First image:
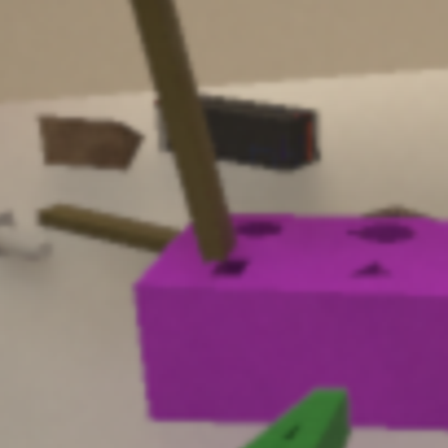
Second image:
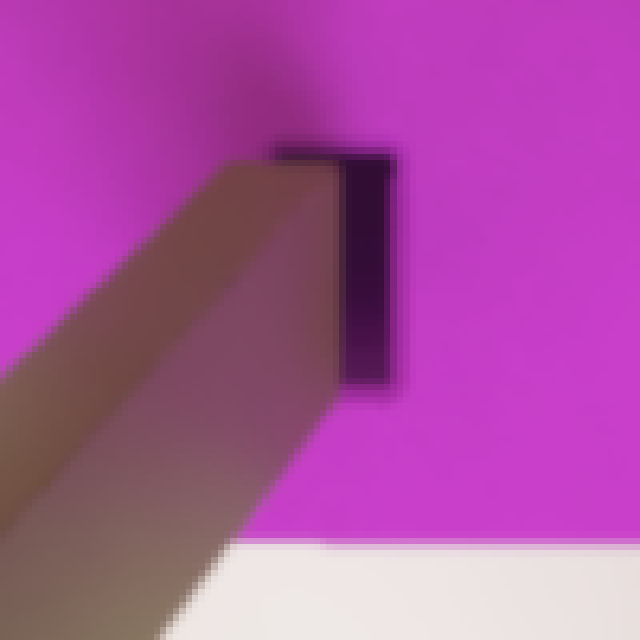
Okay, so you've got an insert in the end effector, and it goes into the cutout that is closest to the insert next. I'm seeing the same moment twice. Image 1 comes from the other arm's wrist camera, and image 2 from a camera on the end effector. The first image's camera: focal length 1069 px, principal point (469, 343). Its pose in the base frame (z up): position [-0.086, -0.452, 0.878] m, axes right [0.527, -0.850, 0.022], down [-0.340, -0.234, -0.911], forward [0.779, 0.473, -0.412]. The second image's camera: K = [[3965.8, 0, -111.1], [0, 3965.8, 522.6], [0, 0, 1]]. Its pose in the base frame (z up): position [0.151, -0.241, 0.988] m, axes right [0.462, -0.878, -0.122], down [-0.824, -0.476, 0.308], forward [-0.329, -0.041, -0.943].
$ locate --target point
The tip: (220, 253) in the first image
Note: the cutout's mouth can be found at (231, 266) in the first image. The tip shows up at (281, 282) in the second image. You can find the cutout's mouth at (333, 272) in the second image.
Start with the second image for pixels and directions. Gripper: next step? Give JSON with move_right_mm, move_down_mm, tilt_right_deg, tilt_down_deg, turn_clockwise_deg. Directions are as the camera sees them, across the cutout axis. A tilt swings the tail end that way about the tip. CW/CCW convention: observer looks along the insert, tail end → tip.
{"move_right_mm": 2.7, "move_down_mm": 0.3, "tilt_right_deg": 10, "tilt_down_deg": 0, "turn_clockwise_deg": 0}
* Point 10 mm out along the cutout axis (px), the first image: (228, 230)
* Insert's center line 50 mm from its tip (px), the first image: (168, 58)
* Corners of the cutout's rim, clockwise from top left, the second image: (272, 152), (395, 152), (393, 391), (273, 390)
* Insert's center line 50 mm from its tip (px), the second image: (27, 572)
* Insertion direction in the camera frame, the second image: [0.12, -0.31, 0.94]
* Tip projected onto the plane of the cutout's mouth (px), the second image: (283, 266)
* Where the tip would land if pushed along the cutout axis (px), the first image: (221, 265)
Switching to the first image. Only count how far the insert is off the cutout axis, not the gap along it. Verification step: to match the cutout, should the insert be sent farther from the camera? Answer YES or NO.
NO
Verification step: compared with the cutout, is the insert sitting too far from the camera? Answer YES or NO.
YES
